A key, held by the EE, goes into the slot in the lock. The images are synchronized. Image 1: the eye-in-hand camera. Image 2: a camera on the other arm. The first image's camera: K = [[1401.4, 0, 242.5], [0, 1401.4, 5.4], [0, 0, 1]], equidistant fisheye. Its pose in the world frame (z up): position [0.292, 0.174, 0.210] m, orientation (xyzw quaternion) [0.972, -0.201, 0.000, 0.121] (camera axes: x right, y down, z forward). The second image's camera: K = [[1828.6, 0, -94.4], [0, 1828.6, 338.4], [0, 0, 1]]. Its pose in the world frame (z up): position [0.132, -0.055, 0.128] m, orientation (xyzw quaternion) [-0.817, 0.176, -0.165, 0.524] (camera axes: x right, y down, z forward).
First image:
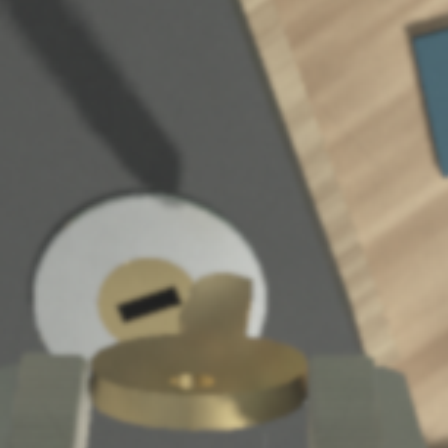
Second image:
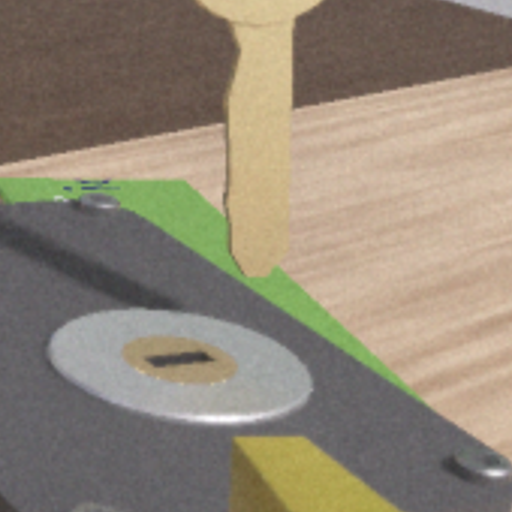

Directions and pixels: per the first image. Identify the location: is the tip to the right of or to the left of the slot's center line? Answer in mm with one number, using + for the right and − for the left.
10
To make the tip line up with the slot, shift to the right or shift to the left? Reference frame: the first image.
Left
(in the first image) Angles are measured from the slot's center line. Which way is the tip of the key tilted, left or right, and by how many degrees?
Right, 5 degrees
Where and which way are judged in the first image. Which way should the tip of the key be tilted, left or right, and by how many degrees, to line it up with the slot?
Left, 5 degrees
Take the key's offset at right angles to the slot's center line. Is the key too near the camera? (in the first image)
Yes
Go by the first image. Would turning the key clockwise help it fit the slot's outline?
No.
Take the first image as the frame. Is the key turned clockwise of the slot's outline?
Yes.
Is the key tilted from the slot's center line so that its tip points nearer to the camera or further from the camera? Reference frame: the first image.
Further
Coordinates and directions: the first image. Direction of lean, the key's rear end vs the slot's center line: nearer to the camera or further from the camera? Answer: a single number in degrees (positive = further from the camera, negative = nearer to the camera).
-12
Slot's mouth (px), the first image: (149, 304)
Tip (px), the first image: (223, 281)
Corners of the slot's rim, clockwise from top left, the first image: (115, 304), (175, 284), (183, 304), (123, 324)
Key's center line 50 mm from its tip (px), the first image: (189, 410)
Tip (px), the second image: (254, 275)
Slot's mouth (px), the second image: (179, 359)
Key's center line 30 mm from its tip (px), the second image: (257, 21)
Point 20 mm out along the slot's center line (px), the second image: (204, 198)
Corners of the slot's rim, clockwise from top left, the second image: (141, 357), (202, 351), (216, 361), (155, 368)
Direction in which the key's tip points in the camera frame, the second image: [0.03, 0.98, 0.22]
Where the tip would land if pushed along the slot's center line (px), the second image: (243, 339)
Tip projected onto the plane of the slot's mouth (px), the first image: (221, 254)
